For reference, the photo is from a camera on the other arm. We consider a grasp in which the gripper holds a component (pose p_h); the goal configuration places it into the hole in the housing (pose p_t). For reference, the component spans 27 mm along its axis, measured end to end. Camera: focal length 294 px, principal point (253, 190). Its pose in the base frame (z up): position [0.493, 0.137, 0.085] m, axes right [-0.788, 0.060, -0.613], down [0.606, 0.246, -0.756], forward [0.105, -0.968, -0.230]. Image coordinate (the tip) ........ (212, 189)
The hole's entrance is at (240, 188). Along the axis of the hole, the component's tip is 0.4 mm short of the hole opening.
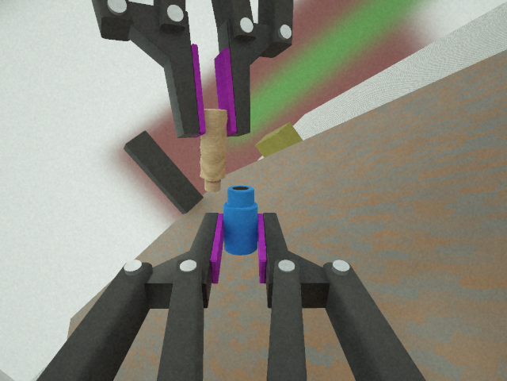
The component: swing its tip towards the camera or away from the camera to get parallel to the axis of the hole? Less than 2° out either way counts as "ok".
towards

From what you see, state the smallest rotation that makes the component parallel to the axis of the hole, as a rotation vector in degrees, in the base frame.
[4, 3, 3]

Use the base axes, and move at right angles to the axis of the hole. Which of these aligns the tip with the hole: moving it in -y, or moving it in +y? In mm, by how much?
-y, 3.5 mm
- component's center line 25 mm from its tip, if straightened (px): (210, 116)
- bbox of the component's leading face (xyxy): [204, 187, 220, 192]
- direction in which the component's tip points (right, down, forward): [-0.06, 0.95, 0.32]
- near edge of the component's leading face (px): (212, 192)

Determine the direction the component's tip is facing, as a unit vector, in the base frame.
[0.65, -0.08, -0.75]
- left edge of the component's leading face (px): (204, 189)
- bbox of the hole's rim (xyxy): [232, 186, 248, 190]

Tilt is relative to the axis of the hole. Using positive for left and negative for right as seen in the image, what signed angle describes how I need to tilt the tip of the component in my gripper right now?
-3°

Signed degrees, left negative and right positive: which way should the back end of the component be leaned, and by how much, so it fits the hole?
-3°
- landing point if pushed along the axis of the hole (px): (212, 190)

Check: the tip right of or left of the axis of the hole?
left

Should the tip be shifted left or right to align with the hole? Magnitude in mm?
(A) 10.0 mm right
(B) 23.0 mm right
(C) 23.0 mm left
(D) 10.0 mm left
A
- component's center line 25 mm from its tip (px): (213, 117)
